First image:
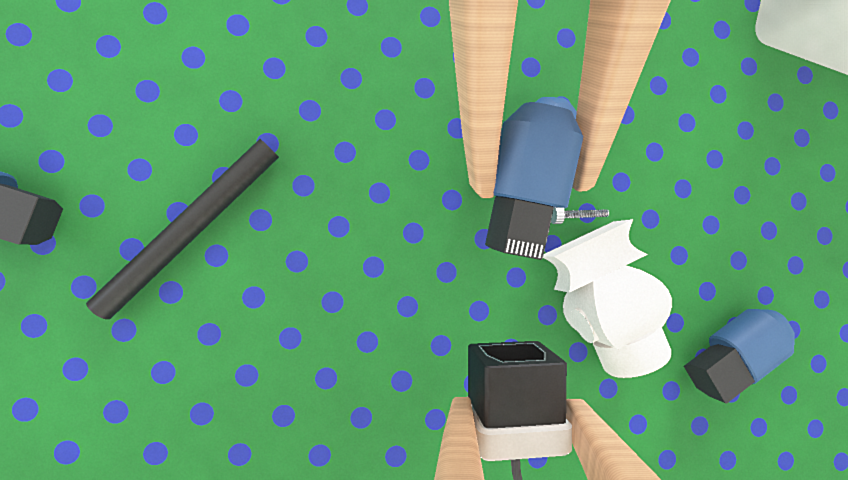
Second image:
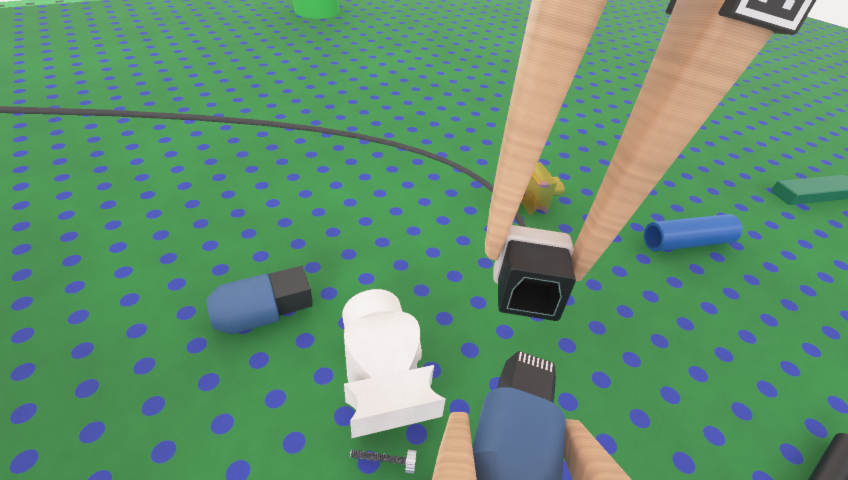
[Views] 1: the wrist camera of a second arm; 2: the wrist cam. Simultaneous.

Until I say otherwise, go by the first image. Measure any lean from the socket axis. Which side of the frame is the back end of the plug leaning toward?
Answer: Right
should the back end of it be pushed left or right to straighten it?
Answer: left
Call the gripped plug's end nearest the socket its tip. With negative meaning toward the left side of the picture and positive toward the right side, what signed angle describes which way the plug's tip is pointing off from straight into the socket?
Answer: -12°
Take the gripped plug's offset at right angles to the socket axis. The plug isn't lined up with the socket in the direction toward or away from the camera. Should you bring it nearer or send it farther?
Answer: Nearer
